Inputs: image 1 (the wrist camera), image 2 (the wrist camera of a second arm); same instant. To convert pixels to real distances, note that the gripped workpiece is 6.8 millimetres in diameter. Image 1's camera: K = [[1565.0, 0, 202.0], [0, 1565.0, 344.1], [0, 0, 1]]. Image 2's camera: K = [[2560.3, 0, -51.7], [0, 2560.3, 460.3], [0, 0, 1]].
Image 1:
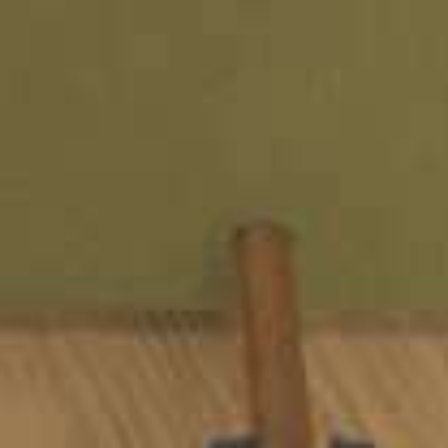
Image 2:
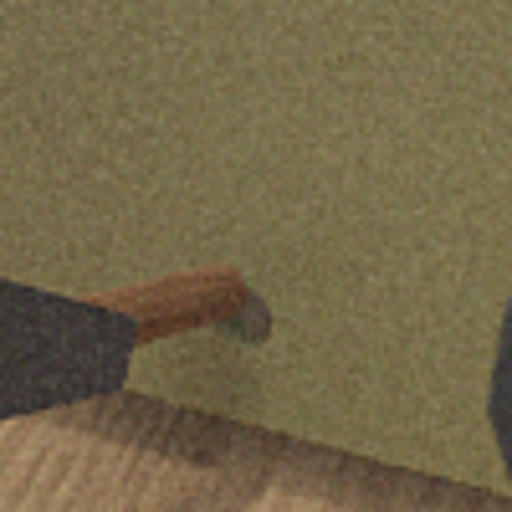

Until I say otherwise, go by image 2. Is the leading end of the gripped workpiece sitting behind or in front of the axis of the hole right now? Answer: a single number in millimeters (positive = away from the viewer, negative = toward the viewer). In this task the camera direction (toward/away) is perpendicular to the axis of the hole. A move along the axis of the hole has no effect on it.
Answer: -2
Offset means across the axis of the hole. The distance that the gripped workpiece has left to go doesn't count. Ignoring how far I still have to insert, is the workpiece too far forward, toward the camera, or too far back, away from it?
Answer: It's too far forward.
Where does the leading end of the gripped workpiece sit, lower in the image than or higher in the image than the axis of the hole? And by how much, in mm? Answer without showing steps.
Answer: 4 mm higher
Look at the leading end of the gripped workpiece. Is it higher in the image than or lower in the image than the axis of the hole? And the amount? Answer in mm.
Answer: 4 mm higher
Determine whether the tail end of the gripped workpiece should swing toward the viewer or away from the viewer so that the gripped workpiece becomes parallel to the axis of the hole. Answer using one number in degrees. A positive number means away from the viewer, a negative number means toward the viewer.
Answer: 7
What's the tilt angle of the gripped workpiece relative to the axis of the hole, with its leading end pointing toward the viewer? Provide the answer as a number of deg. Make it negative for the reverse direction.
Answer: -7
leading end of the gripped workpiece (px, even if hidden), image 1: (262,245)
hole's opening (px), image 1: (262,241)
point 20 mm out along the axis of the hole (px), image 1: (258,351)
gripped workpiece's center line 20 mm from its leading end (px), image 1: (273,348)
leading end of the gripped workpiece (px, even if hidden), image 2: (222,291)
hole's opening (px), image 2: (242,318)
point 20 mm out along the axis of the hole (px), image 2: (151,353)
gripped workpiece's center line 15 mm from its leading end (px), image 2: (165,306)
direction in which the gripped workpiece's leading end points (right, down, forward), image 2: [0.52, -0.17, 0.83]
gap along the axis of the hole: 6 mm
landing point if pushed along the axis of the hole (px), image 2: (247,282)
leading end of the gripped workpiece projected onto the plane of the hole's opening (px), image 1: (263,216)
